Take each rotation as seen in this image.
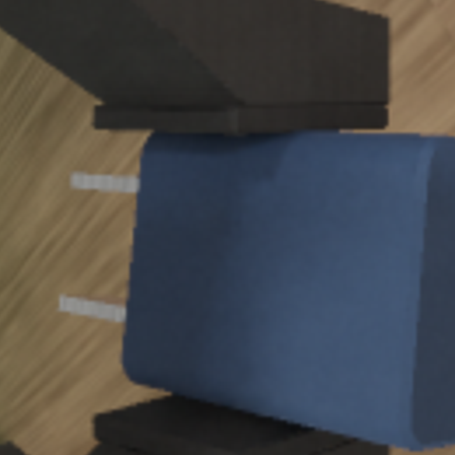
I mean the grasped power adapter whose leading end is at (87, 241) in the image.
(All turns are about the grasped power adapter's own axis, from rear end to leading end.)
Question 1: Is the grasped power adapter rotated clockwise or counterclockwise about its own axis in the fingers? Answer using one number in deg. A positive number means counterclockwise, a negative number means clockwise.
-7
